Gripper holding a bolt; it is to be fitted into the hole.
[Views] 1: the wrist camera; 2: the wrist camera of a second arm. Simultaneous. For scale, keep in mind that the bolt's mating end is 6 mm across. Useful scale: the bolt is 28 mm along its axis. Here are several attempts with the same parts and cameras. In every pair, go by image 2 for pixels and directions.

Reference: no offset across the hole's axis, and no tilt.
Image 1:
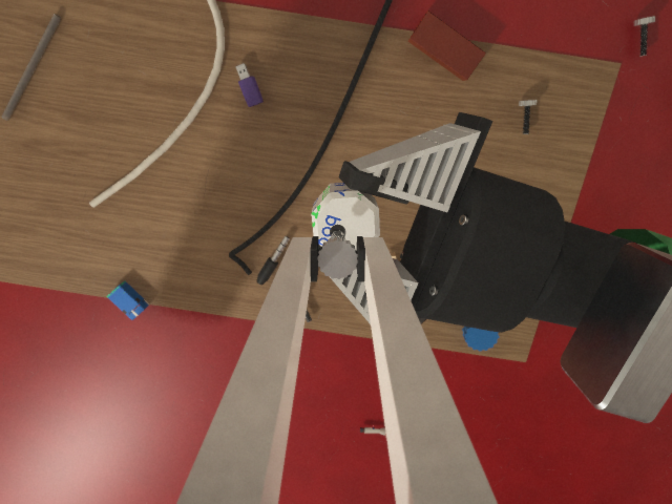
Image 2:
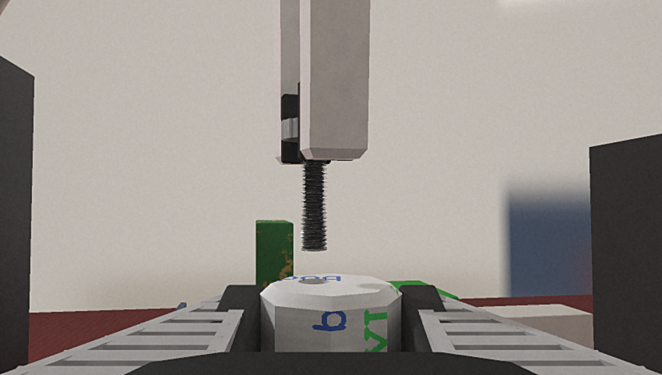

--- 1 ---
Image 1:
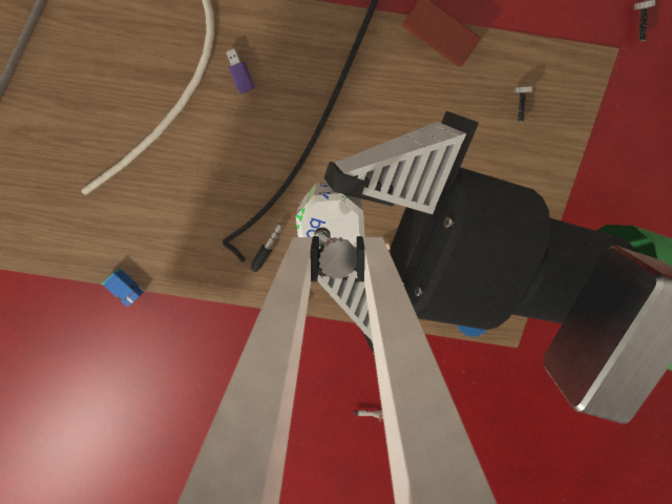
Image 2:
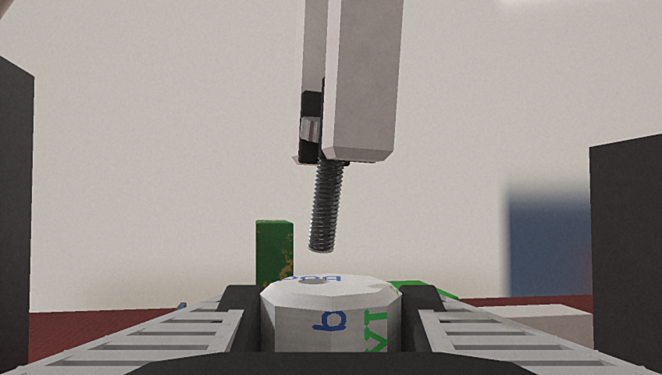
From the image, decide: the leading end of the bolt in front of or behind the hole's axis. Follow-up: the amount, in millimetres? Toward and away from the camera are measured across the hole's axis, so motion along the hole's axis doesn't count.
Behind, 0.4 mm
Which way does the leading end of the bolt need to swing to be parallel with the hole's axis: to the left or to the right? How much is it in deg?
Right, 6°
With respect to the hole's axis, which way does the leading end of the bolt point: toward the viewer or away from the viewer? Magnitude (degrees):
Away, 13°
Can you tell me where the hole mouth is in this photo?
(313, 281)

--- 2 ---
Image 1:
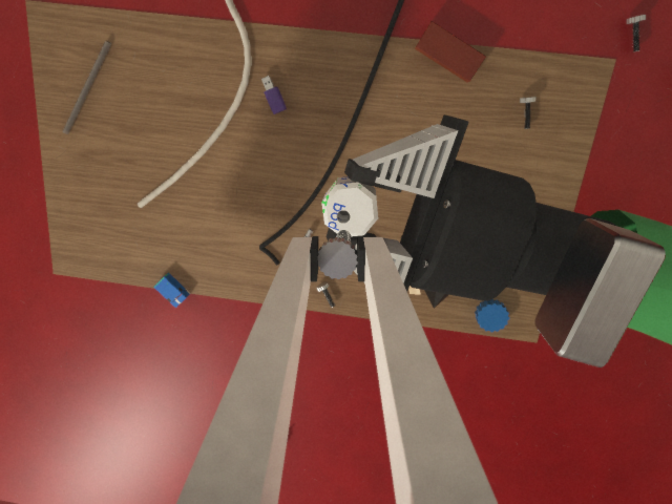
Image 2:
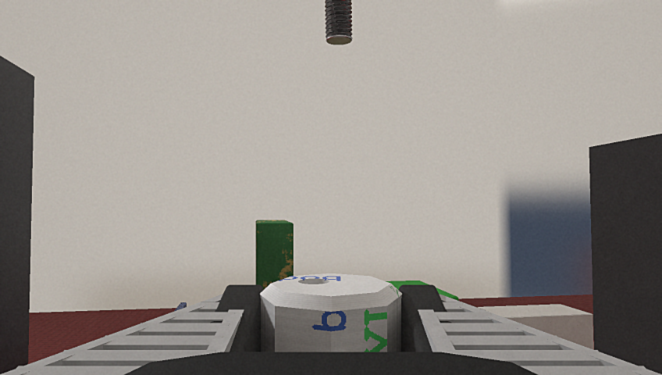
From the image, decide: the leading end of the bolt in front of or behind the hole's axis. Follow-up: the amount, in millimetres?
In front, 1.3 mm
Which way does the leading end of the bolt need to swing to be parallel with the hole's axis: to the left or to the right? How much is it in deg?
Left, 1°
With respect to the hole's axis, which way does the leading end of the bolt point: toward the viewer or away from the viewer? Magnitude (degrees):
Toward, 2°
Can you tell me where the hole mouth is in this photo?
(313, 281)

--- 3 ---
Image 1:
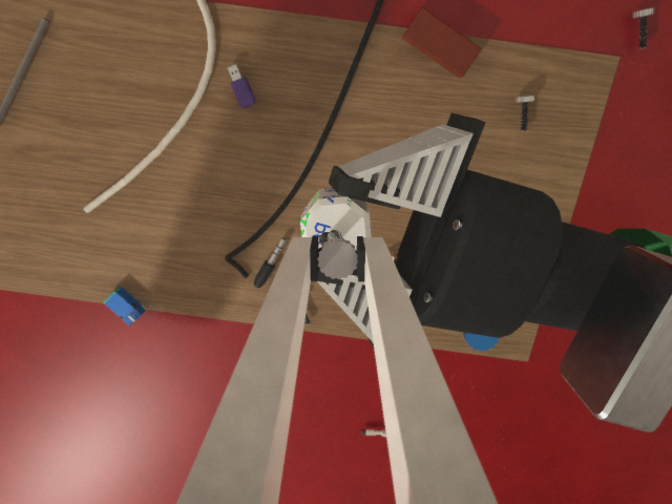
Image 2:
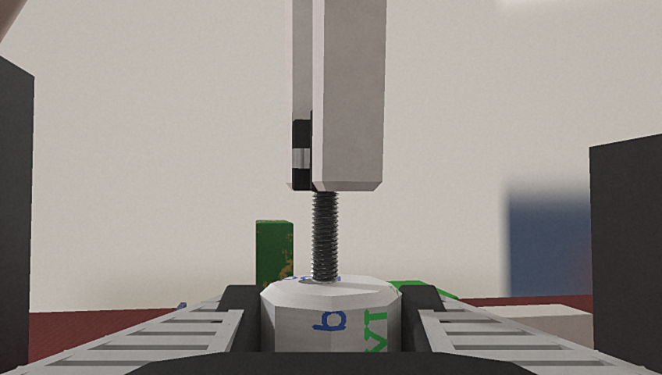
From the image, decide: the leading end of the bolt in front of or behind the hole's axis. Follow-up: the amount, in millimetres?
In front, 2.3 mm
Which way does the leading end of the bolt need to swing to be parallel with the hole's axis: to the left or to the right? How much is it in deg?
Right, 1°
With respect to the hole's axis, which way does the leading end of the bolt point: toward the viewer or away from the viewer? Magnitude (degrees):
Away, 3°
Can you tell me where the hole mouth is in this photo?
(313, 281)

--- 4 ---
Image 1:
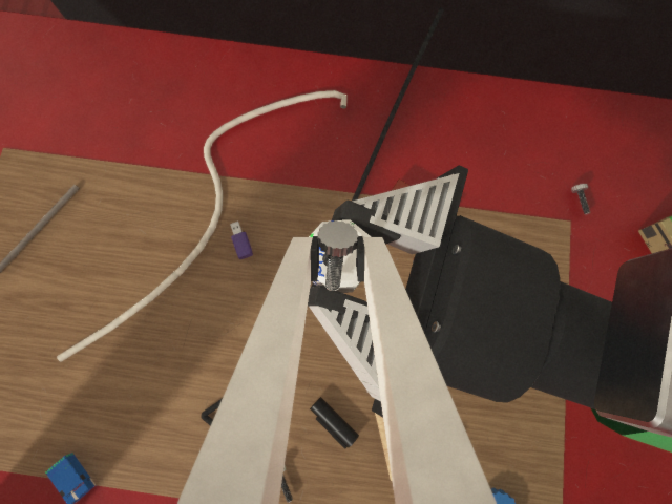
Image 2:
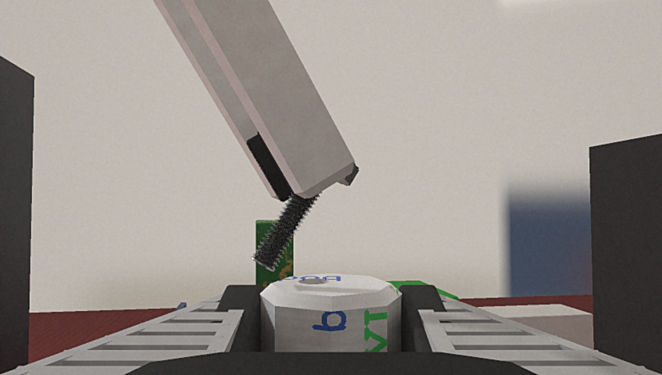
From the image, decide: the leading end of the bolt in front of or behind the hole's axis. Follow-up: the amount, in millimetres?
In front, 3.1 mm
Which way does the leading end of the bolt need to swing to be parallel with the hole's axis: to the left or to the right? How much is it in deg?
Right, 32°
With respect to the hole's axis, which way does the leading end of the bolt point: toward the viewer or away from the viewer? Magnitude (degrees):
Toward, 5°
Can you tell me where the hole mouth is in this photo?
(313, 281)

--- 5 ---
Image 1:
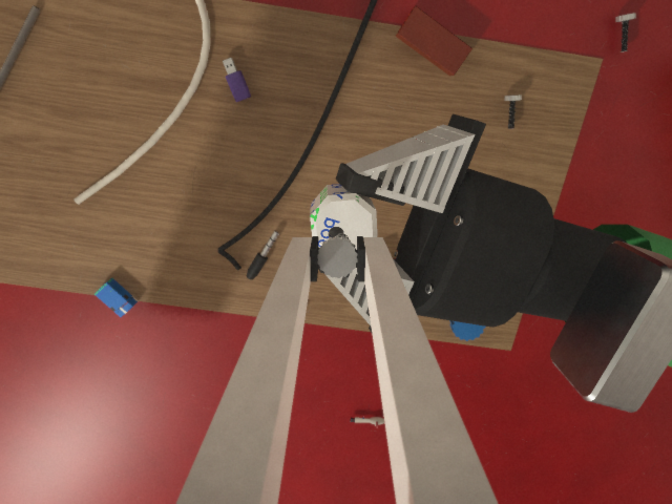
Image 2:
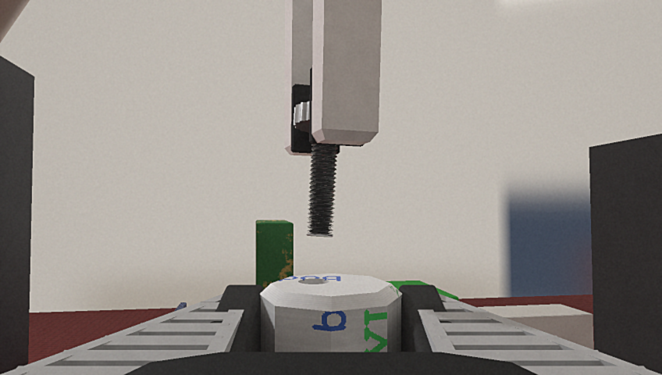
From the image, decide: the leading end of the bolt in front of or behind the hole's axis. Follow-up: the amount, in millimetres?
In front, 1.5 mm
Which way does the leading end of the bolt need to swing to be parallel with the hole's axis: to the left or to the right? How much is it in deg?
Right, 3°
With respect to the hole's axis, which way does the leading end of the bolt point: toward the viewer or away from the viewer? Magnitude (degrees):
Toward, 7°
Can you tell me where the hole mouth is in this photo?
(313, 281)
